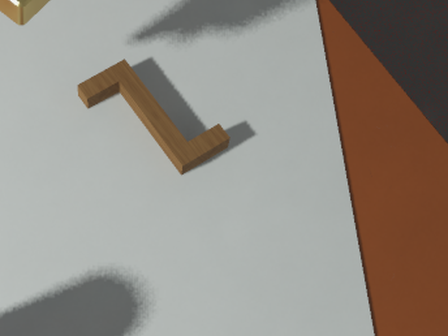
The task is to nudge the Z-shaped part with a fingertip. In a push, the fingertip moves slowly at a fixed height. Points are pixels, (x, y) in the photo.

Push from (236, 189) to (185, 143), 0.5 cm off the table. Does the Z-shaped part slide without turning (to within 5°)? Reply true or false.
true
